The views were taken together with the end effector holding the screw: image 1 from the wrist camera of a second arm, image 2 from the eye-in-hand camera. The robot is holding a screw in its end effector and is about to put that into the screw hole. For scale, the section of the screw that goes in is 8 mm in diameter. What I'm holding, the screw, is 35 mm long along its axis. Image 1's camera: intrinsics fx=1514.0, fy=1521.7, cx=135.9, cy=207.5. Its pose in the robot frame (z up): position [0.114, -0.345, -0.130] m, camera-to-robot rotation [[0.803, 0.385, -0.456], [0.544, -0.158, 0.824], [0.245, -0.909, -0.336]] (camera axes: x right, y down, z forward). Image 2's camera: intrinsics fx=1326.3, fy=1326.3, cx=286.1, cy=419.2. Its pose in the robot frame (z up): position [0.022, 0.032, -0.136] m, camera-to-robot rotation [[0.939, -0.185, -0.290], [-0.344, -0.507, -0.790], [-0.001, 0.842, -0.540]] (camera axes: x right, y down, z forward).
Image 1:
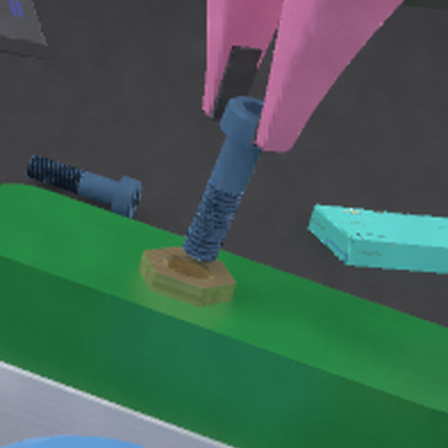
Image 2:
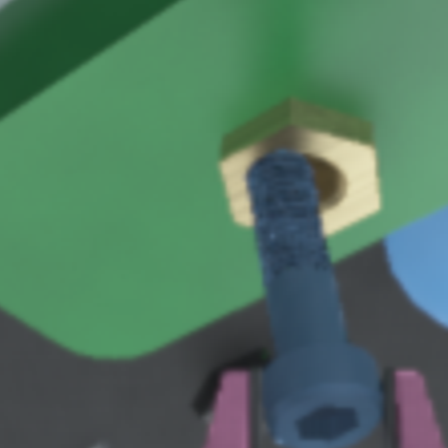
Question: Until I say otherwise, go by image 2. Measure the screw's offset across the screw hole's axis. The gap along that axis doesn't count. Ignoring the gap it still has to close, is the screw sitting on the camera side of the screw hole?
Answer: Yes
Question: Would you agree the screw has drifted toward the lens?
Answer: Yes
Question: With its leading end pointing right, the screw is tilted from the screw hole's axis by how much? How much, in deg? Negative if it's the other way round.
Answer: -9
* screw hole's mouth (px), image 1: (189, 266)
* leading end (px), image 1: (199, 252)
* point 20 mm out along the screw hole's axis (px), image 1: (214, 179)
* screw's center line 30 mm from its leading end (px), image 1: (249, 130)
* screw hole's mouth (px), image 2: (301, 186)
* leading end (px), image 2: (277, 172)
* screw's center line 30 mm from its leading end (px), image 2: (319, 384)
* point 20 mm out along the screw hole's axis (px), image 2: (302, 320)
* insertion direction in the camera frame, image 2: [0.00, -0.84, 0.54]
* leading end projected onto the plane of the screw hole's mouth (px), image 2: (277, 161)
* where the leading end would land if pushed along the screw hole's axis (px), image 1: (197, 260)
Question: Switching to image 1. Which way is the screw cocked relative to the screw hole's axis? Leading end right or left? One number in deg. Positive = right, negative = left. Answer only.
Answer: -6
